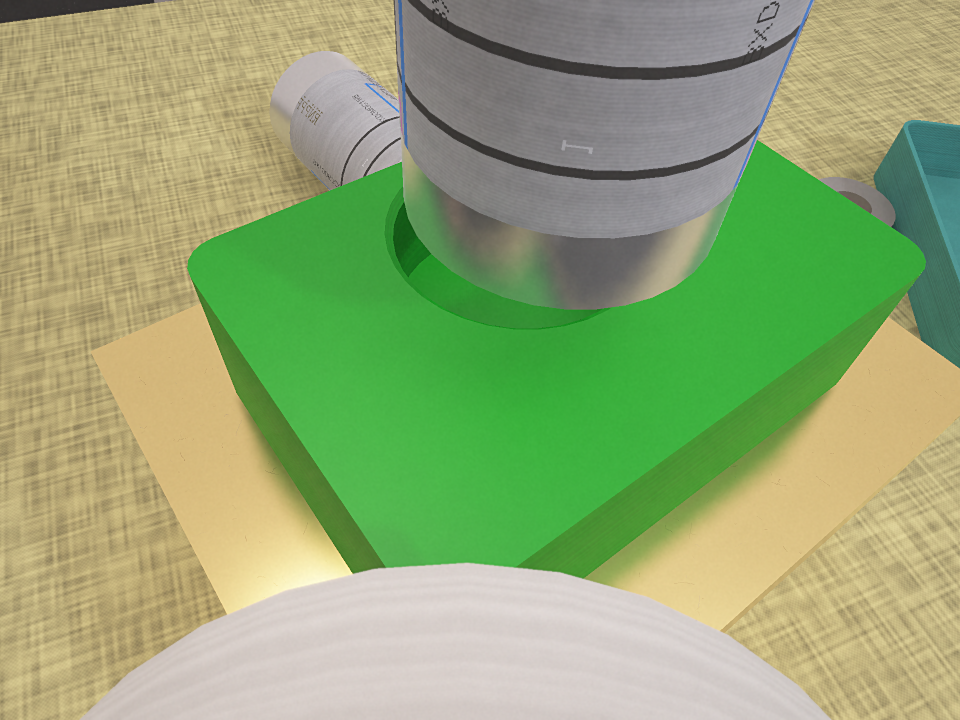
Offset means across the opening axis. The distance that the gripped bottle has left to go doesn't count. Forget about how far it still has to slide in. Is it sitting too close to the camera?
Yes
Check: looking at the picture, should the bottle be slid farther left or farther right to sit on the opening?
Farther left
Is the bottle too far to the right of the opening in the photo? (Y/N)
Y
